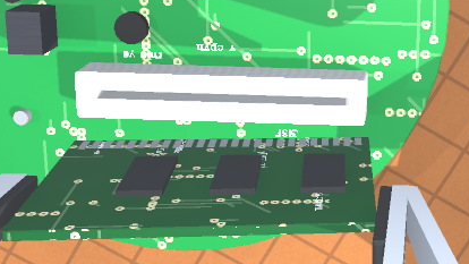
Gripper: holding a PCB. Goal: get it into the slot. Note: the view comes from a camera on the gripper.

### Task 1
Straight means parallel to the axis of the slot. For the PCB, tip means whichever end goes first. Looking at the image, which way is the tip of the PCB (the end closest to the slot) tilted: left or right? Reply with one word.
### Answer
left
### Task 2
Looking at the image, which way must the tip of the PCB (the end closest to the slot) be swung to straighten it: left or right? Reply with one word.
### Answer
right
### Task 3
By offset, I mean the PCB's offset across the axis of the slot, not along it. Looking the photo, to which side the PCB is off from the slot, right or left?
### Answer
Right
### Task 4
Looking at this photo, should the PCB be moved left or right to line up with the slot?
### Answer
It should be moved left.
